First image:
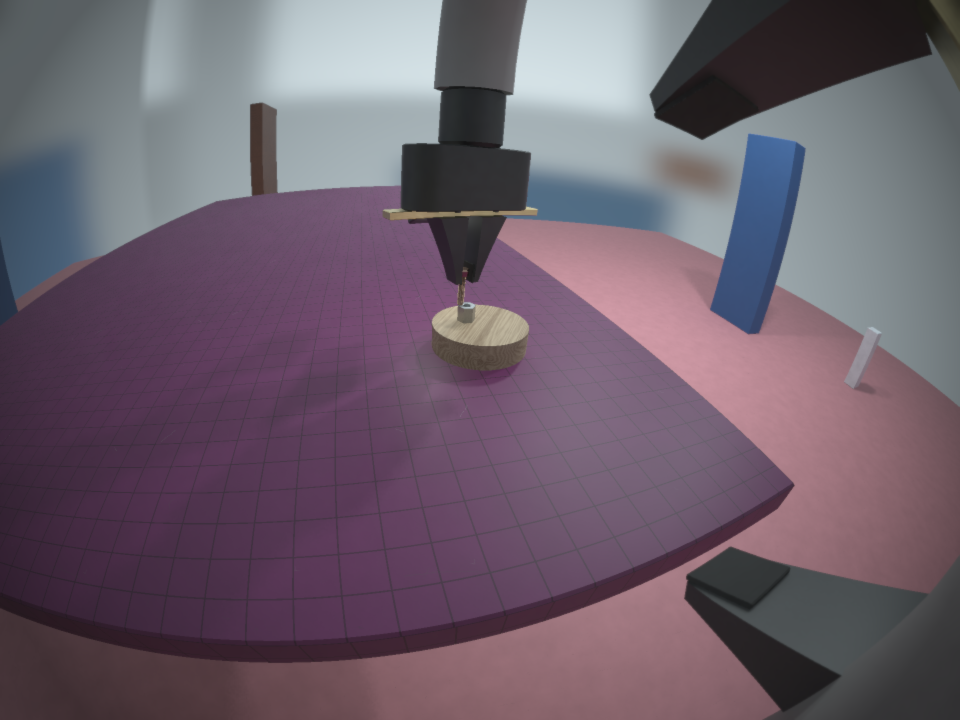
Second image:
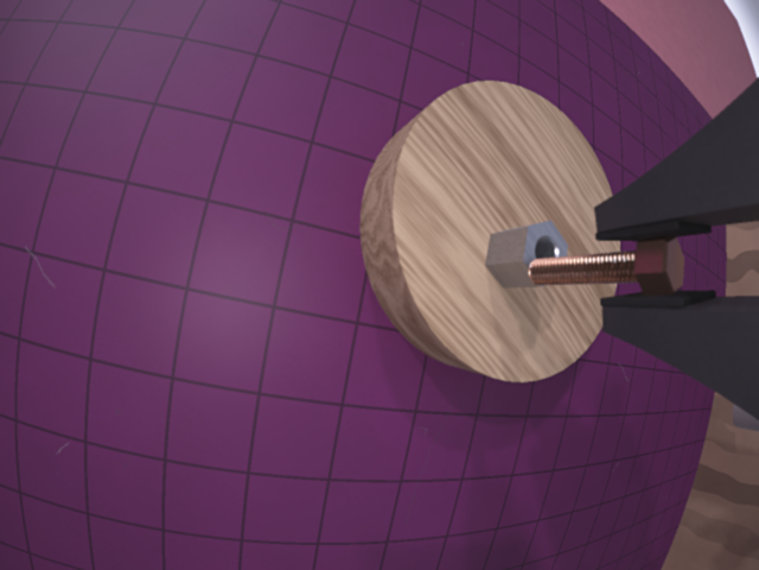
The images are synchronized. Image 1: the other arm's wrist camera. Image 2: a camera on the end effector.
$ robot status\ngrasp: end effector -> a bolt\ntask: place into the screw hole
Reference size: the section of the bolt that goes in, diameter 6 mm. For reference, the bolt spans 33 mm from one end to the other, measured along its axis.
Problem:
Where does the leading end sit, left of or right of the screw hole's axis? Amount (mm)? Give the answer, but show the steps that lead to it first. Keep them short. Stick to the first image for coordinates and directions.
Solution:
Leading end at [460, 304], screw hole at [466, 305]
Gap along the axis ≈ 0.3 mm
Pushed straight in, it lands at [460, 304]
Its miss has a component of 6.7 px left
Scale that way ≈ 1.15 px/mm
Offset = 6.7 / 1.15 = 5.8 mm
So: 5.8 mm left
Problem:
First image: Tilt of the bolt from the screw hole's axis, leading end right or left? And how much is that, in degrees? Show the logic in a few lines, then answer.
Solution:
Leading end at [460, 304]
30 mm back along its center line: [462, 272]
If it were straight, that would be at [462, 271]
The difference has a component of 0.9 px right
At about 1.19 px/mm, that's 0.9 / 1.19 = 0.8 mm
Its back end leans asin(0.8 / 30) = 2° that way, so its leading end points left
So: 2° left
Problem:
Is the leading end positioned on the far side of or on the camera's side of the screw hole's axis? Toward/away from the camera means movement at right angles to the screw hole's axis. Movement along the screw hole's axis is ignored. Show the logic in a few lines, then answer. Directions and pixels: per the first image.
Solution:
The first image: leading end at [460, 304], screw hole at [466, 305]
The second image: leading end at [536, 272], screw hole at [547, 252]
Let g be the gap along the axis, d the offset away from the first image's camera, and s the offset to the right in the first image
s ≈ -5.8 mm
In the first image it looks 0.8 mm out along the axis: 0.93 g + 0.38 d = 0.8
In the second image it looks -2.8 mm out along the axis: 0.72 g - 0.56 d + 0.4 s = -2.8
Solving: g = 0.3 mm, d = 1.3 mm
So: far side
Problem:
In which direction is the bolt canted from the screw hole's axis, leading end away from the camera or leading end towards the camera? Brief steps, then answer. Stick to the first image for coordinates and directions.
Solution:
If it were straight, the bolt would be seen about 68° from end-on
It's seen about 65° from end-on
Its back end leans 68 - 65 = 3° towards the camera, so its leading end points away from the camera
So: away
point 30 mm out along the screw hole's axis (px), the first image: [468, 272]
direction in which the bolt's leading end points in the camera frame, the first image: [-0.10, 0.83, 0.55]
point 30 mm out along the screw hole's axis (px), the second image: [661, 238]
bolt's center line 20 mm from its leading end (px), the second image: [613, 267]
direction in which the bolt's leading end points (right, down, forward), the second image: [-0.43, 0.02, 0.90]
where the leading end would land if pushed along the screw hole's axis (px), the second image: [535, 272]
